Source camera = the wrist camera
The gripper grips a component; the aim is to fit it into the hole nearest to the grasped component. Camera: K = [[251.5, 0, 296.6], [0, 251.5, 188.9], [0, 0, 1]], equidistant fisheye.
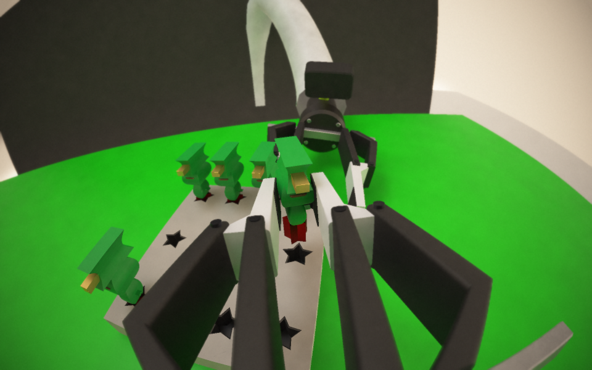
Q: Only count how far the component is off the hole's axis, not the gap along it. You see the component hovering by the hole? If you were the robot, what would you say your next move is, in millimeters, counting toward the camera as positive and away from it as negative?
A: +2.6 mm
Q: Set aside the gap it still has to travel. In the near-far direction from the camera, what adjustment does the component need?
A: Move it nearer the camera.
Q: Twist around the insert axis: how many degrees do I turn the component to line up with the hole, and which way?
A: 20.7°, clockwise
